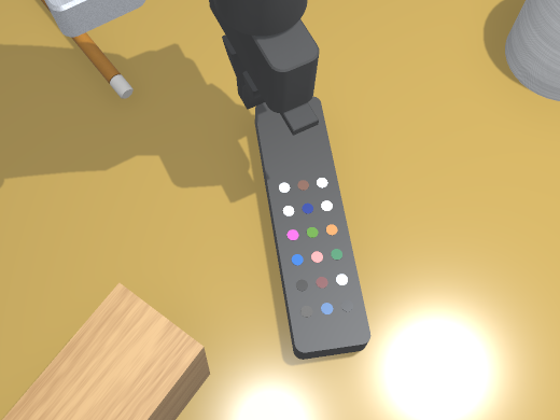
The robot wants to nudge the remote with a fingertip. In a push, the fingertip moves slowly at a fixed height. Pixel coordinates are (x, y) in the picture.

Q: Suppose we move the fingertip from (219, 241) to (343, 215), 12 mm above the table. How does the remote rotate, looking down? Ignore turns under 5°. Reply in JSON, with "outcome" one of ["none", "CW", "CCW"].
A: {"outcome": "CCW"}
